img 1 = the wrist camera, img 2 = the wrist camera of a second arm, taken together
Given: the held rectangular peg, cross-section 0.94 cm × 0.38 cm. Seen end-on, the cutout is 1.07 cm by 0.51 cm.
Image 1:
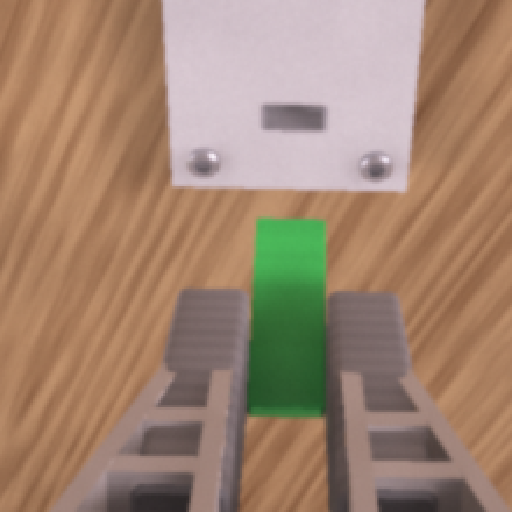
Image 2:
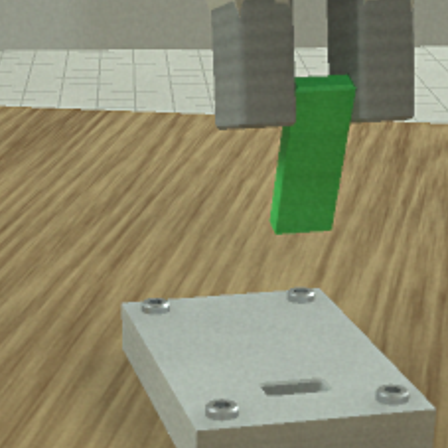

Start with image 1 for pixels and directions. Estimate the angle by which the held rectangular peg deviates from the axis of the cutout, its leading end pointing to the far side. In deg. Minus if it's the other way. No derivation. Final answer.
-19

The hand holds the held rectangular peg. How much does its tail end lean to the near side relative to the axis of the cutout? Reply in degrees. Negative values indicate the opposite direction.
-19

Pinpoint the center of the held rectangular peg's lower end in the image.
(290, 224)

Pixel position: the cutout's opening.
(293, 119)

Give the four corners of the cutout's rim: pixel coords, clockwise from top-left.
(260, 105), (327, 107), (325, 133), (260, 132)

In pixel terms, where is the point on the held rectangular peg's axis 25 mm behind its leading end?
(285, 406)

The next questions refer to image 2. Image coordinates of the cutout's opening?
(295, 386)

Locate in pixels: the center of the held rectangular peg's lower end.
(300, 227)

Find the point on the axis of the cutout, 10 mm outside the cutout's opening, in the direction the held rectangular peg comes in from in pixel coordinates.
(297, 329)

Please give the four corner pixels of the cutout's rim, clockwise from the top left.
(260, 383), (321, 378), (330, 389), (268, 395)

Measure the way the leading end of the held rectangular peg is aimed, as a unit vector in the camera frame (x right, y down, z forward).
[-0.06, 0.69, 0.72]

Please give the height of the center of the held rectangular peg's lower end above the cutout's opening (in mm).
27 mm

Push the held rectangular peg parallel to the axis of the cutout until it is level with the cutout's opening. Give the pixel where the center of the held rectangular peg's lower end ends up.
(294, 385)

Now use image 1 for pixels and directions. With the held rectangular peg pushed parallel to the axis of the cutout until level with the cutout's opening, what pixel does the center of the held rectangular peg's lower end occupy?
(293, 116)
